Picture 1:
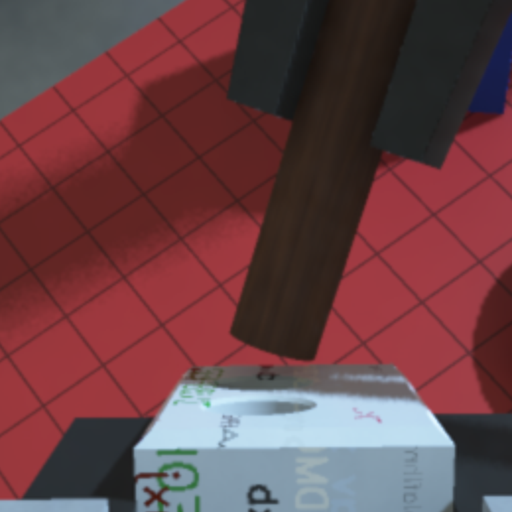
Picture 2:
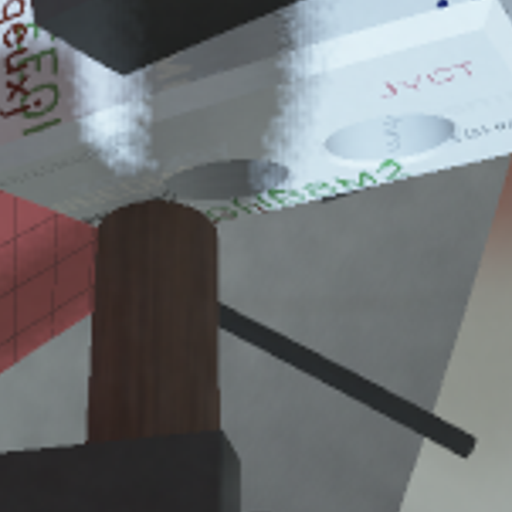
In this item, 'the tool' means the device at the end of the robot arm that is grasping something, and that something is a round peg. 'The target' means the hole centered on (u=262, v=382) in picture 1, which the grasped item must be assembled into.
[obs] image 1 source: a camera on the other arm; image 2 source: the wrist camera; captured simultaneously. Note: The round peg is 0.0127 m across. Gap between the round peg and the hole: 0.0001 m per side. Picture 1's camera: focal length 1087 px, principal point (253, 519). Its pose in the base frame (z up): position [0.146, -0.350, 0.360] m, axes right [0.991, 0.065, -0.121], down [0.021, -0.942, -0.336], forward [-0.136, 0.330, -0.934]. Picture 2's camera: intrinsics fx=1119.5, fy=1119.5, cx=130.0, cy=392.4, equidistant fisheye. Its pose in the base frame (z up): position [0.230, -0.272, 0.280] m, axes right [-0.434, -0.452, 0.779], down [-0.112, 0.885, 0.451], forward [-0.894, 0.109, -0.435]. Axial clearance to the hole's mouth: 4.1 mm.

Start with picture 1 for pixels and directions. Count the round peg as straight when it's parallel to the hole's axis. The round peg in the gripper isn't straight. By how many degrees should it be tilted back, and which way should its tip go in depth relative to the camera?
4°, tip toward the camera
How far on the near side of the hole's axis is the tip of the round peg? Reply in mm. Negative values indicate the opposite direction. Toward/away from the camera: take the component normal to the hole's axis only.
-8
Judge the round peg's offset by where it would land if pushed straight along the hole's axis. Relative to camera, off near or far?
Far
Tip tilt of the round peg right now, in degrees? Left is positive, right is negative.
+18°
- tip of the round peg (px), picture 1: (272, 345)
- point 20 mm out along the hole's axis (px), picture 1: (259, 230)
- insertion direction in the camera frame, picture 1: [0.02, 0.96, 0.27]
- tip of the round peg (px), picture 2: (157, 236)
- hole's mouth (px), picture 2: (227, 184)
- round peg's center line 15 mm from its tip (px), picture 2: (154, 362)
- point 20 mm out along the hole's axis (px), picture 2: (247, 374)
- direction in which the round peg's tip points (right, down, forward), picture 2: [0.03, -0.89, 0.45]
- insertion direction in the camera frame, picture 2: [-0.08, -0.98, 0.16]
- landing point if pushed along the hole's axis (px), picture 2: (153, 199)
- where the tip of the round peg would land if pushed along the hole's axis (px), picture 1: (272, 374)
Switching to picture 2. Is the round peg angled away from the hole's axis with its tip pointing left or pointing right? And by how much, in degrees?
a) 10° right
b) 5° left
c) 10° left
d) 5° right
d
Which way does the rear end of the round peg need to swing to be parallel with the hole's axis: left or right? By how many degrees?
5° right
